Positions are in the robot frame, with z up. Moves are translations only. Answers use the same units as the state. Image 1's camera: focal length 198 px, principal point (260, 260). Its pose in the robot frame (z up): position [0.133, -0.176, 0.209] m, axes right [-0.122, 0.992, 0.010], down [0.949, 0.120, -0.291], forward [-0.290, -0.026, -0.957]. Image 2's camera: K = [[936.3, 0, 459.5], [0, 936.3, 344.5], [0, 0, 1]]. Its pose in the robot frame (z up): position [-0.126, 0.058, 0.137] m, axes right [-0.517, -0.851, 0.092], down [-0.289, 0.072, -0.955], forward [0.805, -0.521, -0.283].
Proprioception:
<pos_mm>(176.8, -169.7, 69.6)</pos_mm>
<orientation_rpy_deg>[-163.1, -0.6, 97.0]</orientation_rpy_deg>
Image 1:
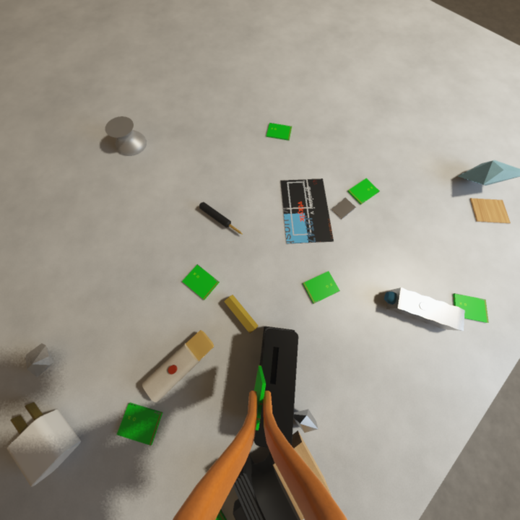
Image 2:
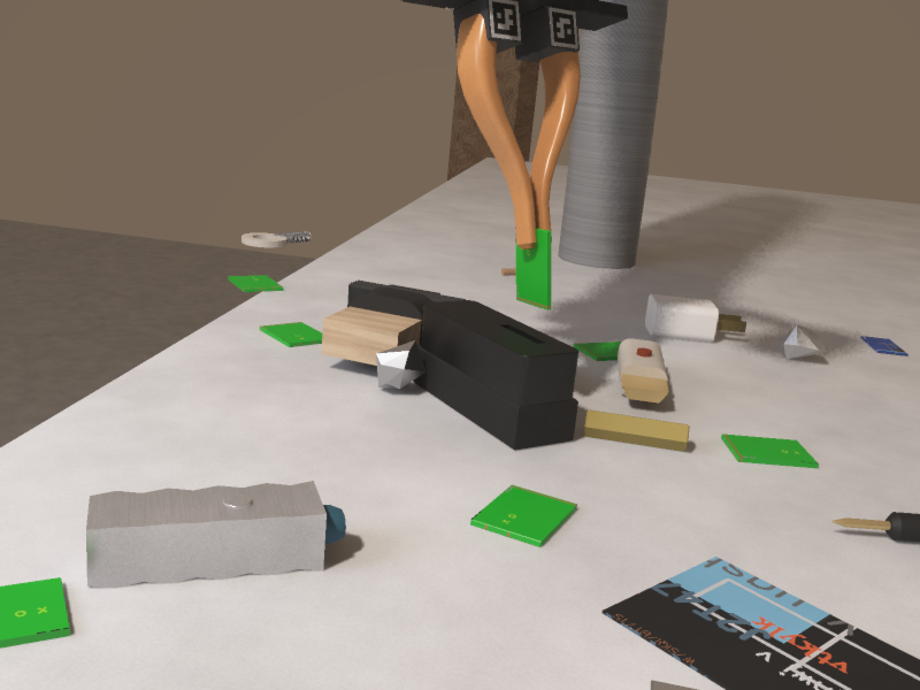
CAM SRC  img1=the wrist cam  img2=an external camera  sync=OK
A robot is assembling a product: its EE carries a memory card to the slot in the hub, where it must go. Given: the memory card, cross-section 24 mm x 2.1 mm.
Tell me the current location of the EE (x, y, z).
(176.8, -169.7, 69.6)
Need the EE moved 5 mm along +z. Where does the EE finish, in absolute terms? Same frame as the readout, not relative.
(176.8, -169.7, 74.6)
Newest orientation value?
[-163.1, -0.6, 97.0]
